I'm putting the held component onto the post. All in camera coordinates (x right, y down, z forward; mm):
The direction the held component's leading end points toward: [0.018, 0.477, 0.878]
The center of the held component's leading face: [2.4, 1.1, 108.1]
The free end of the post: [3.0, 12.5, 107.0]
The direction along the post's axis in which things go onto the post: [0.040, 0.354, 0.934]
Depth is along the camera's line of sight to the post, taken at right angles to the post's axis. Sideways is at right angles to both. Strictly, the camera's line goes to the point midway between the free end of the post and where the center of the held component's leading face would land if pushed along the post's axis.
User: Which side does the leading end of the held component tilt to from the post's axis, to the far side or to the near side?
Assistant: near side
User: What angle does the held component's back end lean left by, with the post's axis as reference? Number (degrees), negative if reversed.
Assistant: -1.6
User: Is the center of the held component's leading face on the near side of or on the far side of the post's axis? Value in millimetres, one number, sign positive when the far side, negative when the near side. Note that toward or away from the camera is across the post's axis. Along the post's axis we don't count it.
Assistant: 11.0
